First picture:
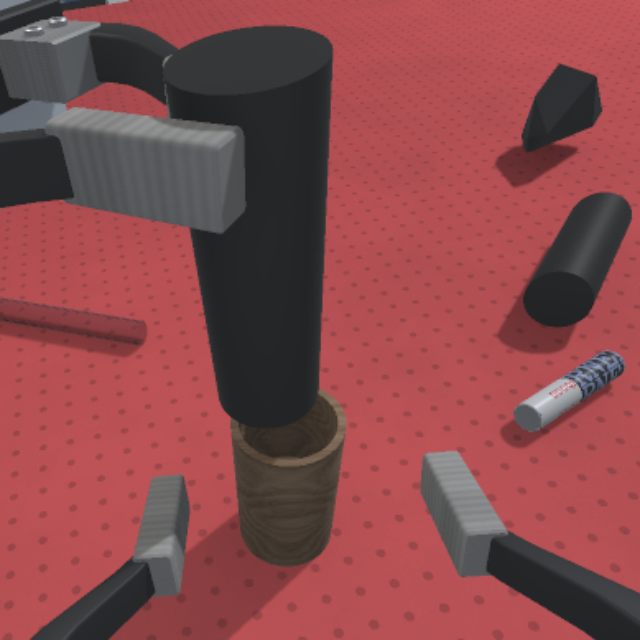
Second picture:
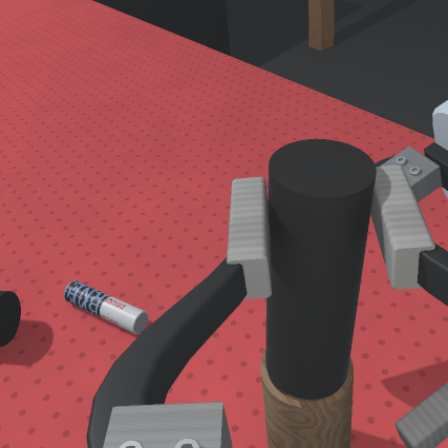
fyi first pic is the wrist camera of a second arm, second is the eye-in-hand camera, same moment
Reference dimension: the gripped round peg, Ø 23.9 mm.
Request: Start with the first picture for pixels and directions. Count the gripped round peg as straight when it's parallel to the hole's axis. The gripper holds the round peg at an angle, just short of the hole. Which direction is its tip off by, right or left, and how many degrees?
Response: Right, 2 degrees

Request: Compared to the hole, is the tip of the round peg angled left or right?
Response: Right.

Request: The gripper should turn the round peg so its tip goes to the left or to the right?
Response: So the tip goes to the left.

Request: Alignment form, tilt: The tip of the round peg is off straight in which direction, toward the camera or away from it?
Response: The tip is off straight by 3° away from the camera.

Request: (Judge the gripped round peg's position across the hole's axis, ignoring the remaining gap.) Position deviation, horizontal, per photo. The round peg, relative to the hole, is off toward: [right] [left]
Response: Left

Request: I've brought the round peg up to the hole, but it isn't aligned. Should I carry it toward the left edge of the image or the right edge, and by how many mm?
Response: The right edge, 4.8 mm

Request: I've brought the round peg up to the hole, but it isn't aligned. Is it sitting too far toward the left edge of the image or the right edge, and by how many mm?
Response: The left edge, 4.8 mm

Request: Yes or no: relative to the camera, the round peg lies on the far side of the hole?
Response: Yes
